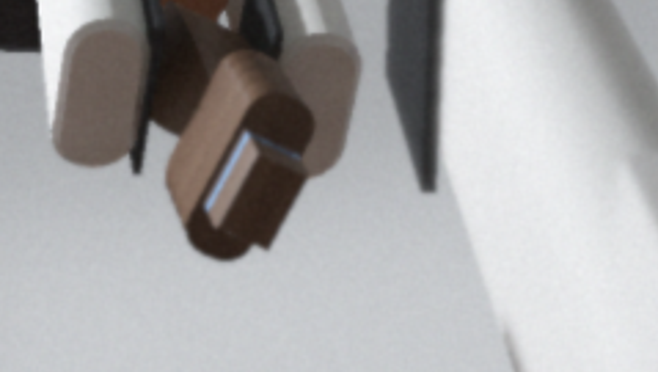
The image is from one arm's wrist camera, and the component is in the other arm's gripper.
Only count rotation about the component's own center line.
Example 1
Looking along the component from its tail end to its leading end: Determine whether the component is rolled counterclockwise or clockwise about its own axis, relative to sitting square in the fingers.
counterclockwise

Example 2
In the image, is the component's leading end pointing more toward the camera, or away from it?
toward

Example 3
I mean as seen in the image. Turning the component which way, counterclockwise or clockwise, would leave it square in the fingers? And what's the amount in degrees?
counterclockwise, 22.0 degrees

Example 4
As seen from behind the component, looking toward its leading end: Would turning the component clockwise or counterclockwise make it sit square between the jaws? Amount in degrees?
clockwise, 22.0 degrees
